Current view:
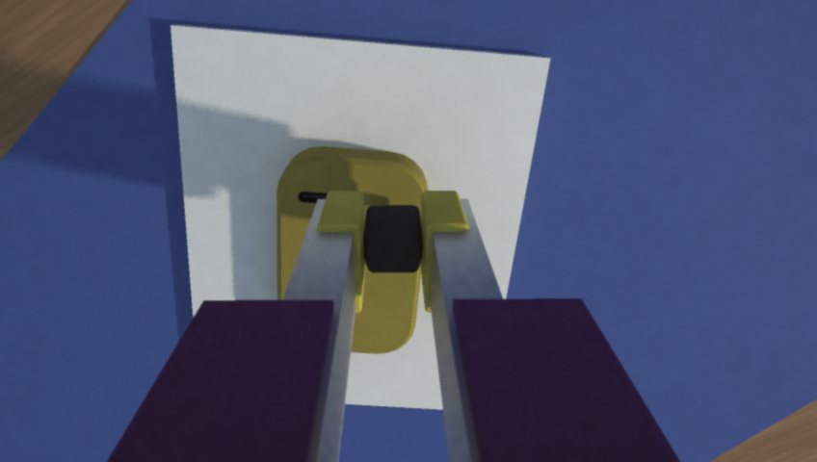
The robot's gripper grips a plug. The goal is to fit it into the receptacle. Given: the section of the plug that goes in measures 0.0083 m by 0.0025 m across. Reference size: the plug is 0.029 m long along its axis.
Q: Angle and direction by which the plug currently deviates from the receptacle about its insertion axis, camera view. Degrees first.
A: 5° counterclockwise

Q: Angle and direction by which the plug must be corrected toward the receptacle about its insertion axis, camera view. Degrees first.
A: 5° clockwise

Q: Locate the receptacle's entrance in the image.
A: (314, 197)

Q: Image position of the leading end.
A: (392, 209)

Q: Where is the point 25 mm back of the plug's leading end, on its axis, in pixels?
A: (393, 250)

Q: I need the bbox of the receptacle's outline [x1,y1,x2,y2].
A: [298, 191, 331, 204]

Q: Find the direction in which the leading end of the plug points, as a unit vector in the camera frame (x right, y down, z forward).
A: [-0.01, -0.40, 0.91]

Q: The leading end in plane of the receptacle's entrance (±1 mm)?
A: no

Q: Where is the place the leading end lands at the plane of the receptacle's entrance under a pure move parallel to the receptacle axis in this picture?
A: (392, 204)

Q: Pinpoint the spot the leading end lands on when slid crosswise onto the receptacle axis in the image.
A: (313, 202)

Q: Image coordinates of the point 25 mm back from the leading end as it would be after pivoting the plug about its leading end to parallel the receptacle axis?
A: (393, 250)
